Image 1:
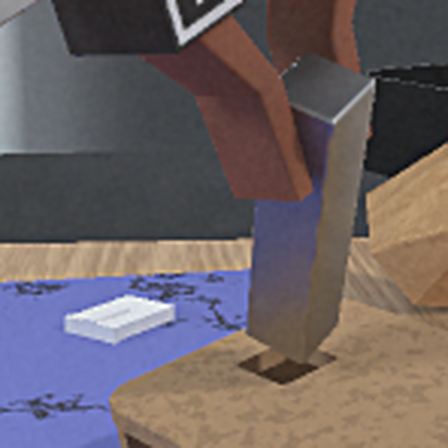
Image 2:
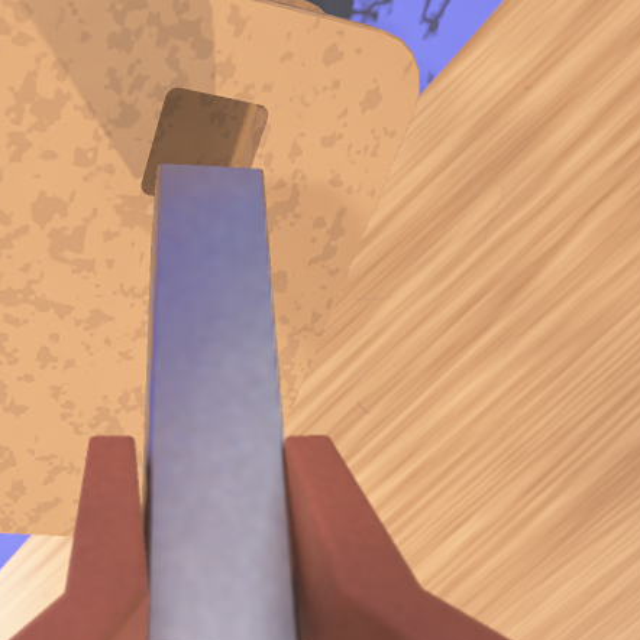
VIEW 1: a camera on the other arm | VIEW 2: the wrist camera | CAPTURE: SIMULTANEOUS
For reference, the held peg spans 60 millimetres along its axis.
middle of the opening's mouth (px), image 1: (286,361)
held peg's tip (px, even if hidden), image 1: (291,330)
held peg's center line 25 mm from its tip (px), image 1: (302,240)
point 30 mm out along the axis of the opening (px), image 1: (268,222)
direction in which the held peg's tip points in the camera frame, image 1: [0.03, 0.65, 0.76]
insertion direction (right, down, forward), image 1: [0.16, 0.90, 0.40]
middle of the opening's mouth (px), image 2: (204,150)
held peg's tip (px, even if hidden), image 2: (204,202)
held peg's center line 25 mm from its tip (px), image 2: (207,355)
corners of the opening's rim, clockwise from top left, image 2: (168,85), (271,107), (237,210), (138,193)
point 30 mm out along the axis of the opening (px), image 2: (288,235)
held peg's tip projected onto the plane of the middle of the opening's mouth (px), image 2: (185,180)
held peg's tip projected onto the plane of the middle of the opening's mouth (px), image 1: (296,370)
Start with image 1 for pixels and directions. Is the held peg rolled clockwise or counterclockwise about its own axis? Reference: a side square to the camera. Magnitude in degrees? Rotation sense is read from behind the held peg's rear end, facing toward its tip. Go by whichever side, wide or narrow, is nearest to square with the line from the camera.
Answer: 28° clockwise
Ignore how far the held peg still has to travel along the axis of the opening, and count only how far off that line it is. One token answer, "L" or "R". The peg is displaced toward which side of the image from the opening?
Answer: R
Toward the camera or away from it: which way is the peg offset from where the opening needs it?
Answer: Toward
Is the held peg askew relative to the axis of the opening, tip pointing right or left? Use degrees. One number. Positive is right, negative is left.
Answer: -9
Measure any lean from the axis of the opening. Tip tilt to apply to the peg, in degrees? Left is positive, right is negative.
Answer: -9°
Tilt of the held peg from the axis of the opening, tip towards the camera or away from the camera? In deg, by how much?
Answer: 25° away
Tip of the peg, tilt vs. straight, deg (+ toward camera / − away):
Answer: -25°
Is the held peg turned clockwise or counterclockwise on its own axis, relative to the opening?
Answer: counterclockwise
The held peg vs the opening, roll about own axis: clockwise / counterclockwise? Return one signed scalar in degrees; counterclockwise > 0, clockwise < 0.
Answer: +15
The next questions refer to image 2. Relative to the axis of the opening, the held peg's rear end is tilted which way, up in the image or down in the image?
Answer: down
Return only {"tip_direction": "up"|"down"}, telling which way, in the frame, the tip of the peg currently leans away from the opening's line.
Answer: {"tip_direction": "up"}
